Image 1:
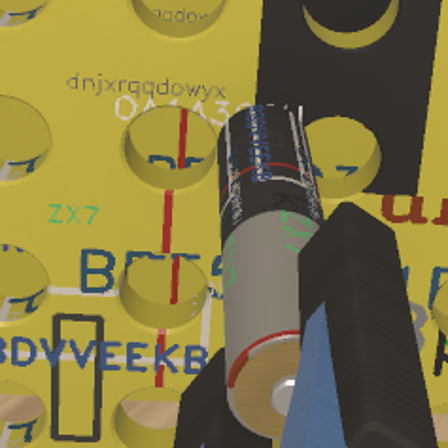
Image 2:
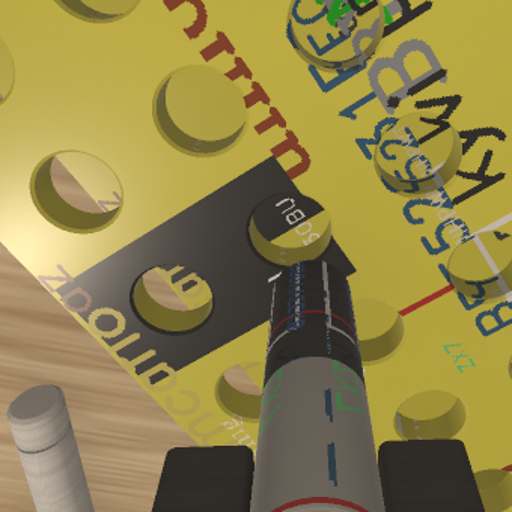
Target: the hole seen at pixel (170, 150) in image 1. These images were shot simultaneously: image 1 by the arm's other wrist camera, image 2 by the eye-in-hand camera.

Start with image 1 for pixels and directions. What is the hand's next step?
Tilt the gripped battery's rear end 4.1° to the left and 2.5° toward the viewer, pivoting on its tip. Move the gripped battery 14 mm to the left and 4 mm away from the viewer. Then push it straight in.
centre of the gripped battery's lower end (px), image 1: [262, 143]
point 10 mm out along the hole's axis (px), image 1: [163, 183]
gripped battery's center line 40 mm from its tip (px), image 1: [284, 324]
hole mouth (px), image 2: [366, 333]
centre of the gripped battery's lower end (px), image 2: [311, 294]
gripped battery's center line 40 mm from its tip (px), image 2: [316, 477]
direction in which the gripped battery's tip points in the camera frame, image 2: [-0.02, -0.27, 0.96]
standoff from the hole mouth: 2 mm
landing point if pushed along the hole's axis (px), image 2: [311, 287]
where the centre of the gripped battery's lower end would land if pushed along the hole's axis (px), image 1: [262, 137]
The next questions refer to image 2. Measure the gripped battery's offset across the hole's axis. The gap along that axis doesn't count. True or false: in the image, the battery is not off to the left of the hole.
False
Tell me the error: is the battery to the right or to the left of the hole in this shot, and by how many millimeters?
To the left, 10 millimeters
